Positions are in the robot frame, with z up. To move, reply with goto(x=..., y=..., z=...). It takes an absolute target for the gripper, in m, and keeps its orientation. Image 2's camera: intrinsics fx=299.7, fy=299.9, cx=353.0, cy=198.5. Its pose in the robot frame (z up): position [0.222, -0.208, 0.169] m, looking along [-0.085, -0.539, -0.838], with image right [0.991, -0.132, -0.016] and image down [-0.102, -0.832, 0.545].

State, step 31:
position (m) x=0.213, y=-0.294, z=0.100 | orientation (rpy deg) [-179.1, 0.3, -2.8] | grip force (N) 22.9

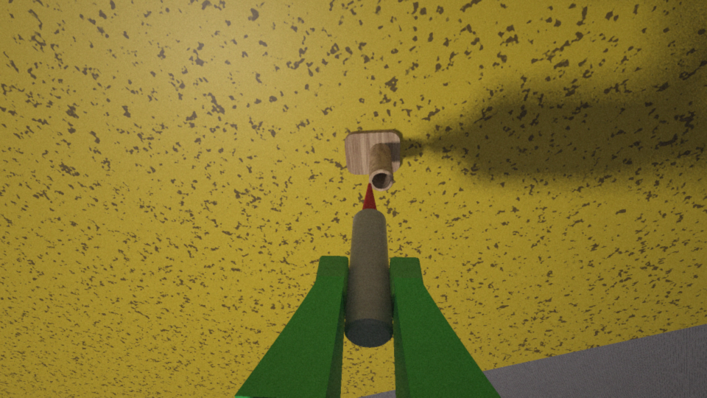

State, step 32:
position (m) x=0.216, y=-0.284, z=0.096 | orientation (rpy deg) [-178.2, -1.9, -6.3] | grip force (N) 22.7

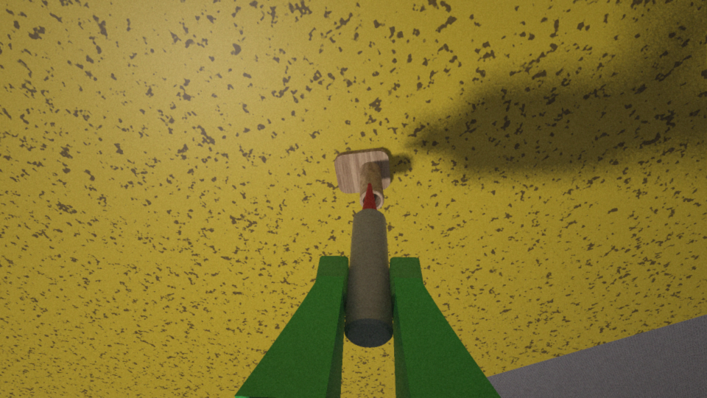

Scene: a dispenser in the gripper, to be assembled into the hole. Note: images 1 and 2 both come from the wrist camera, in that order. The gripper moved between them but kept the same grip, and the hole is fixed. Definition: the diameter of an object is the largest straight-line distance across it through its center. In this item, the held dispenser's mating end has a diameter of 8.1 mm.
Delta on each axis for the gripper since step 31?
x=0.003, y=0.010, z=-0.004
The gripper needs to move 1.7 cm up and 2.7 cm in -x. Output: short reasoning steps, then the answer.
Now at x=0.216, y=-0.284, z=0.096
Move by x=-0.027, y=0.000, z=0.017
x: 0.216 - 0.027 = 0.189
y: -0.284 + 0.000 = -0.284
z: 0.096 + 0.017 = 0.113
So: goto(x=0.189, y=-0.284, z=0.113)
